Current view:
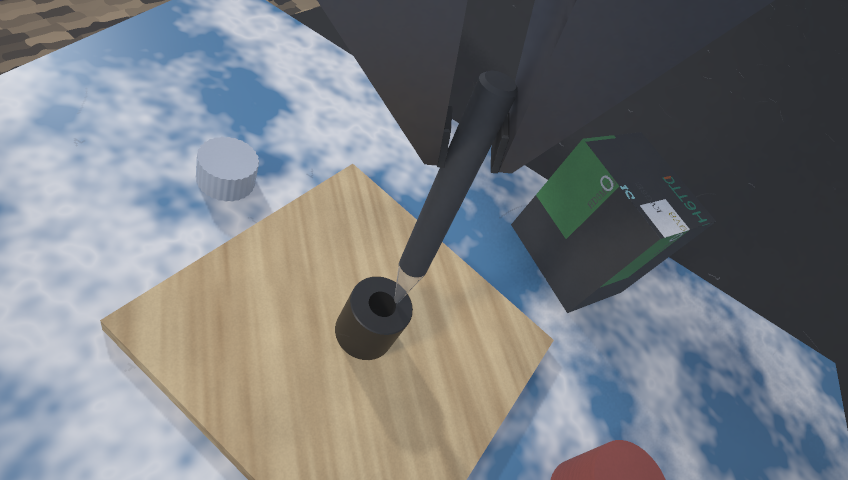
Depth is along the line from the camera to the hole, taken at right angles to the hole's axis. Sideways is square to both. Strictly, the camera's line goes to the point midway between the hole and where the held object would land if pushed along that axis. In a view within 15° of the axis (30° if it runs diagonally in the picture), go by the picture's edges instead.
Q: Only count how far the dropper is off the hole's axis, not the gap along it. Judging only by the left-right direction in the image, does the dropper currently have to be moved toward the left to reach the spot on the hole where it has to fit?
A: Yes

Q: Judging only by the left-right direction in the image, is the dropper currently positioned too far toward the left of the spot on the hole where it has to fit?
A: No

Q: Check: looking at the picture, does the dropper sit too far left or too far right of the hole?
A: Too far right

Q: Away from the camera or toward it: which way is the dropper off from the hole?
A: away

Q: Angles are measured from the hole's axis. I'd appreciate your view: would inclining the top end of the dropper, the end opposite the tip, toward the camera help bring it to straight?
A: Yes

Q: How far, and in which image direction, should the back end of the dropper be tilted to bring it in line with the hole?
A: 5° to the right
